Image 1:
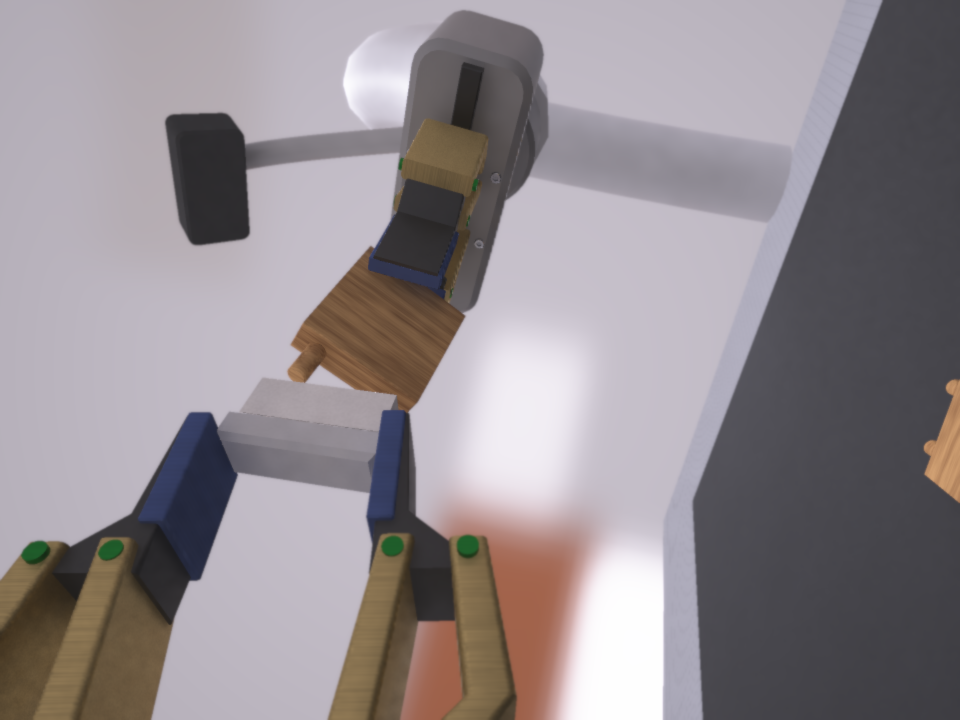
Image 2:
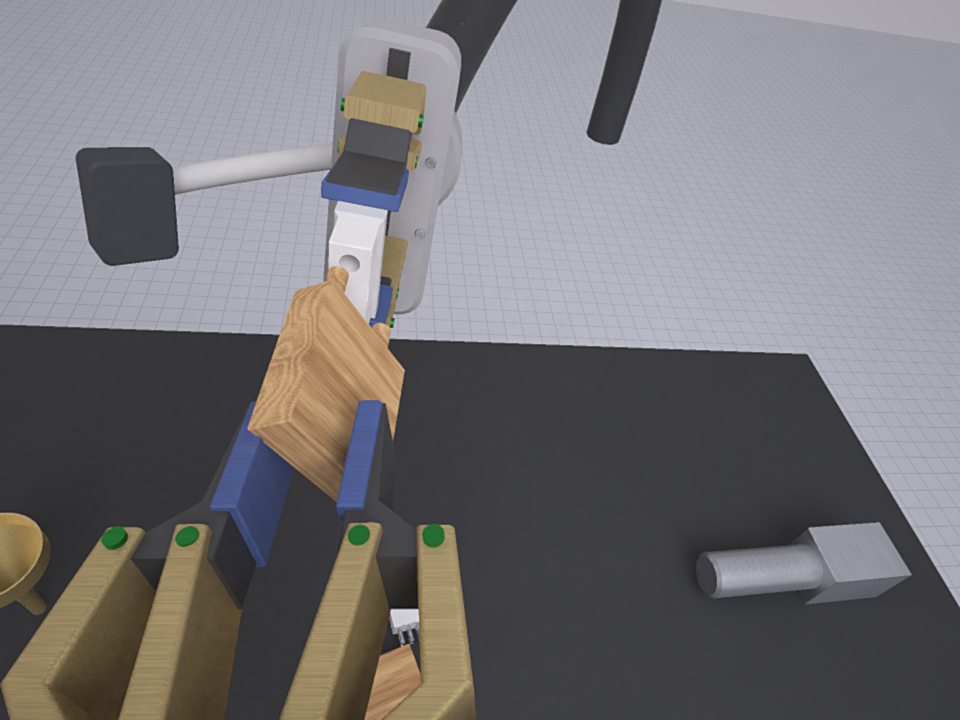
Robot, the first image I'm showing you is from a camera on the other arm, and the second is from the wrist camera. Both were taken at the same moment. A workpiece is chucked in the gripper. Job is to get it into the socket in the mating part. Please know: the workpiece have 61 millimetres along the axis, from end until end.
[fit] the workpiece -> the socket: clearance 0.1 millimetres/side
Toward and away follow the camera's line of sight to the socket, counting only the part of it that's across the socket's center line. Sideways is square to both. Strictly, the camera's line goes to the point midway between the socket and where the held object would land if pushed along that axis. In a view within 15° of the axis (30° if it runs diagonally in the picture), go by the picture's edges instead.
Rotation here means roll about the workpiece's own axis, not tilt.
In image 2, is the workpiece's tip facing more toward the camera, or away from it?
Away
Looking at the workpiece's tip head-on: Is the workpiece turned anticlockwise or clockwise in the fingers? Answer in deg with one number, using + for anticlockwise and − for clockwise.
-21.0
